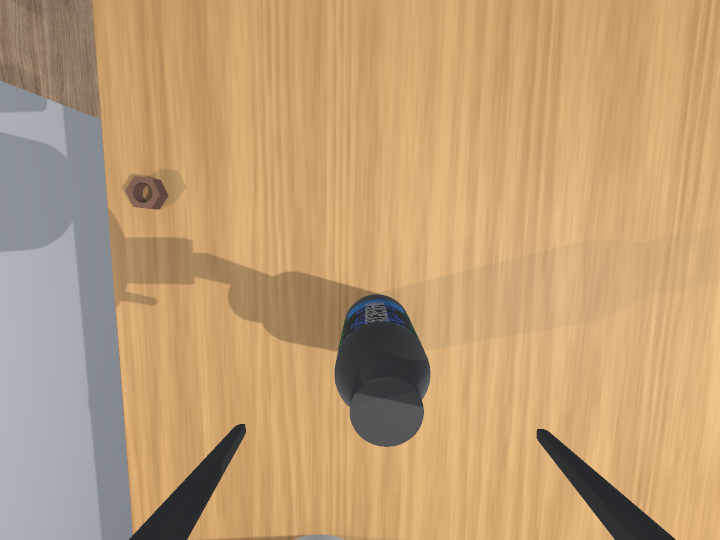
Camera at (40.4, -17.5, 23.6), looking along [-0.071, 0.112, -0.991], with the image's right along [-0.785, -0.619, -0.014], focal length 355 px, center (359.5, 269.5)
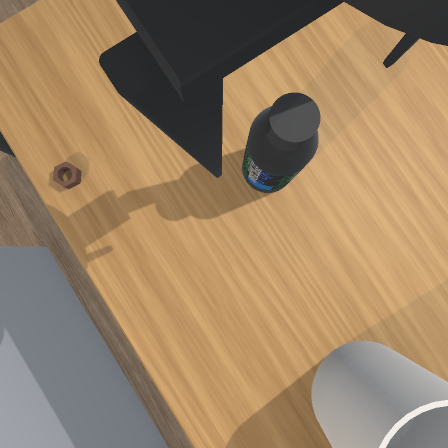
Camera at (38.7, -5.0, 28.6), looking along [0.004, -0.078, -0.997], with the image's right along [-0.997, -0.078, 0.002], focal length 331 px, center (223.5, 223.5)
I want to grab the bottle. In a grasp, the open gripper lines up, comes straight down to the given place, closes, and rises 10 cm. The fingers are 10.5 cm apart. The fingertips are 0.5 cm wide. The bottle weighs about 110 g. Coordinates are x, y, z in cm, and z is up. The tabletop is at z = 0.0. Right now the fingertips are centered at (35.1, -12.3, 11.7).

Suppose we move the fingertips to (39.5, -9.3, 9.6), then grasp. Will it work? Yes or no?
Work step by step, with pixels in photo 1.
Open fingertips: (136, 390) and (385, 394)
Their height above the table: 9.6 cm
Way in: a finger hits the bottle at (387, 410).
Answer: No
